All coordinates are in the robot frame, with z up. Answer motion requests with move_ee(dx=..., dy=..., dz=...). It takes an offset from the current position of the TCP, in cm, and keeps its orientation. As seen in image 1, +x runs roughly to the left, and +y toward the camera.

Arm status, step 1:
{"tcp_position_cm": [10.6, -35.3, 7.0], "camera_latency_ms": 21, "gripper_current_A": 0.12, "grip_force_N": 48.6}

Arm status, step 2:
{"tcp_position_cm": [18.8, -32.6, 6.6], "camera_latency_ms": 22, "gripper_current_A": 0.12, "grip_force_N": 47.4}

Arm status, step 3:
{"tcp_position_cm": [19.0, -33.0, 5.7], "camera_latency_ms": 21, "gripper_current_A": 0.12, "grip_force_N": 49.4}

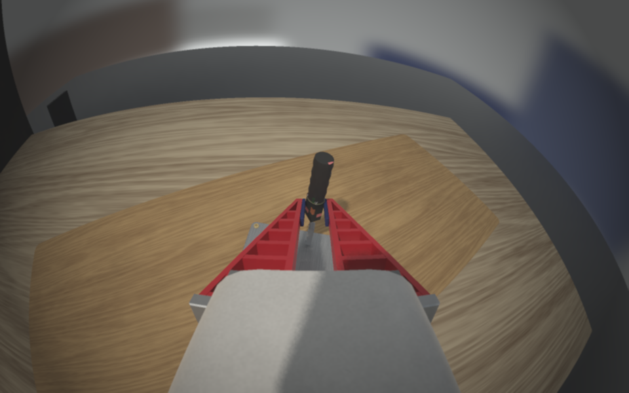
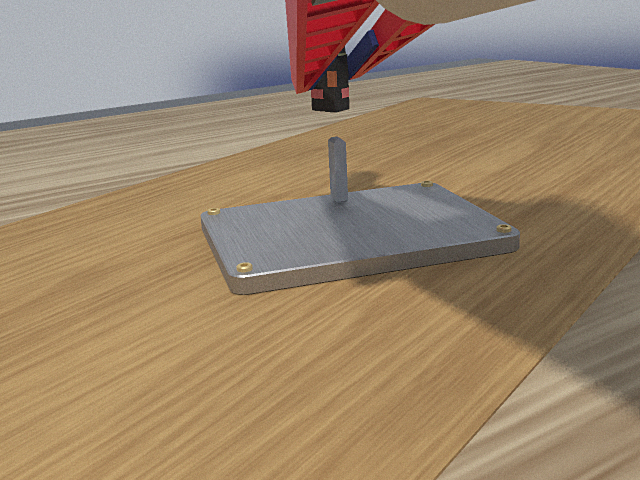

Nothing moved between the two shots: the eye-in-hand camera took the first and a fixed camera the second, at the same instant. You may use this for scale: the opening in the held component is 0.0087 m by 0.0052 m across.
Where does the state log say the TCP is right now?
[19.0, -33.0, 5.7]

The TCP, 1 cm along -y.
move_ee(dx=0.0, dy=-1.0, dz=0.0)

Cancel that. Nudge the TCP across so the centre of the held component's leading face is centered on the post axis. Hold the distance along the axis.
move_ee(dx=-0.2, dy=0.1, dz=0.0)
